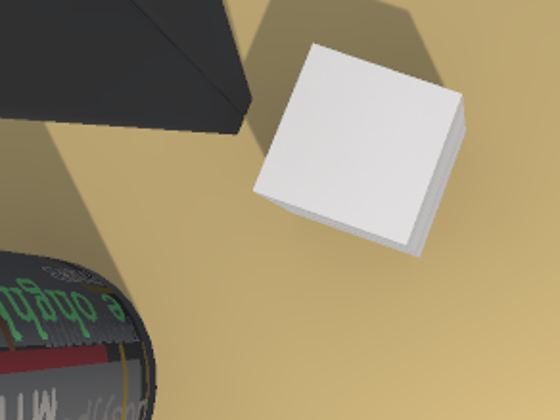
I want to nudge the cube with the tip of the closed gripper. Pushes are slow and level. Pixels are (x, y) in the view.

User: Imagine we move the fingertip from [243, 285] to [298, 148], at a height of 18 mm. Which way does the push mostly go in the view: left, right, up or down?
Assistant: up

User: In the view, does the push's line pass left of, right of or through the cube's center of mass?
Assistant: Left of it

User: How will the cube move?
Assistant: It slides, and turns clockwise by about 35° (seen from above).
